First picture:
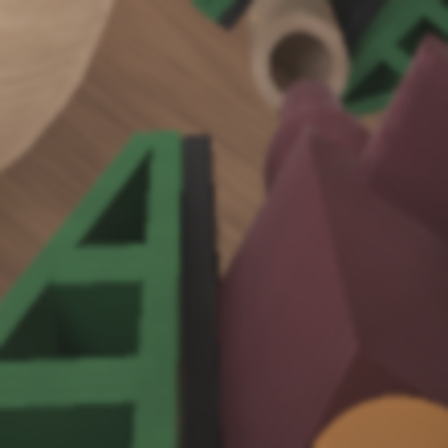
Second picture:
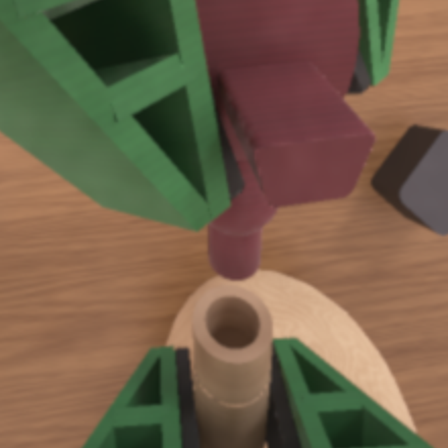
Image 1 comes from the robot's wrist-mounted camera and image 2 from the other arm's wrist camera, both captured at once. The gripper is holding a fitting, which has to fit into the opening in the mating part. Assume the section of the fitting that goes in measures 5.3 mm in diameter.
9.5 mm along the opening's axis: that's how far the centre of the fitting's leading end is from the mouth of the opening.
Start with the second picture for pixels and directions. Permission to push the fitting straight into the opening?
Yes. It's lined up and straight, so guide it straight in.
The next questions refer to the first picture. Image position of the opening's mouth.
(300, 65)
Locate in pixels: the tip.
(310, 112)
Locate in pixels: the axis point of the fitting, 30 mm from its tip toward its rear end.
(368, 369)
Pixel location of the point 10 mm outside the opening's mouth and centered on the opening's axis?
(311, 115)
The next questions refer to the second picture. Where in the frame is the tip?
(234, 259)
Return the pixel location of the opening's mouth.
(232, 321)
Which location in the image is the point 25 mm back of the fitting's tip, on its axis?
(239, 40)
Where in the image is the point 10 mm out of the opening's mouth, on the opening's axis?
(234, 255)
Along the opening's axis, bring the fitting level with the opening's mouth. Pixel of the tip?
(232, 321)
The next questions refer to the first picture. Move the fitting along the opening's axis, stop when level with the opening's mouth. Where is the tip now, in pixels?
(300, 65)
